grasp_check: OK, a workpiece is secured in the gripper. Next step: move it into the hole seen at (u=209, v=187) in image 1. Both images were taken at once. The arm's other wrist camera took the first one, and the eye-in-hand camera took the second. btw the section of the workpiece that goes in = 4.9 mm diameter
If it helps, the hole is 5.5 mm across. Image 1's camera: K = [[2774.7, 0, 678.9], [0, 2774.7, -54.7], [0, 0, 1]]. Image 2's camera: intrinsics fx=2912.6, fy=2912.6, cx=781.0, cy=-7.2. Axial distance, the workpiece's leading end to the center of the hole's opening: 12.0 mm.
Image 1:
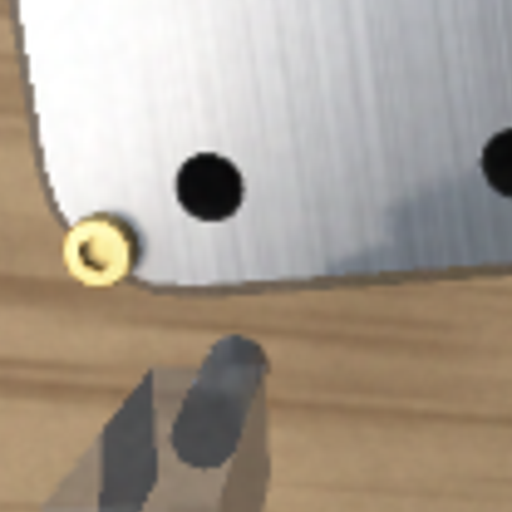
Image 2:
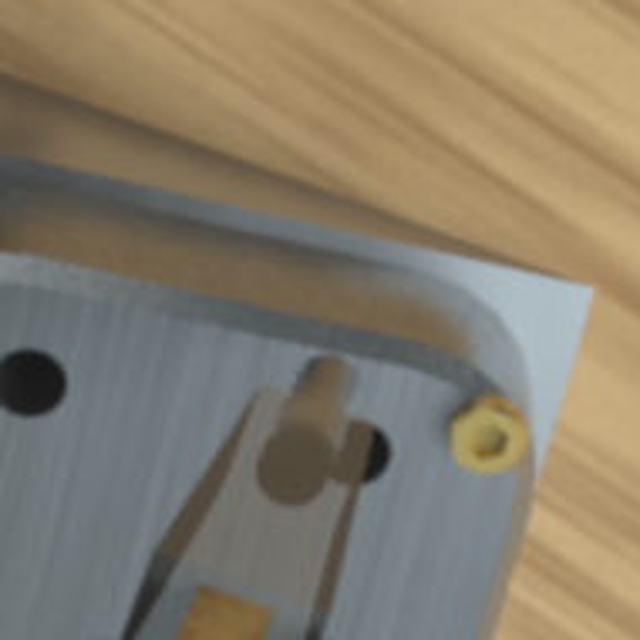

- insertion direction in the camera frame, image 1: [0.13, -0.19, 0.97]
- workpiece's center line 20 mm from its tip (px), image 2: (278, 503)
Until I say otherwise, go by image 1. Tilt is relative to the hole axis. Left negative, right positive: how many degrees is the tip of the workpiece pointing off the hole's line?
-8°
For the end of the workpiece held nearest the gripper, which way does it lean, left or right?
right
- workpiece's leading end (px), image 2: (328, 384)
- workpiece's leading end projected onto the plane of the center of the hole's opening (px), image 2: (335, 315)
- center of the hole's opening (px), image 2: (353, 453)
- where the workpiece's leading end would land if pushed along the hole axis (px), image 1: (278, 314)
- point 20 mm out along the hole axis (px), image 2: (344, 581)
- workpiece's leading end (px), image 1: (237, 364)
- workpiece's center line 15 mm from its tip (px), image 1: (205, 434)
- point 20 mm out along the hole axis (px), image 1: (130, 261)
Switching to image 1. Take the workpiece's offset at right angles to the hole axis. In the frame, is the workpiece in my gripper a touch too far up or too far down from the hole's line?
down
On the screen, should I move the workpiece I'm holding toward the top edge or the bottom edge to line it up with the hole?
top
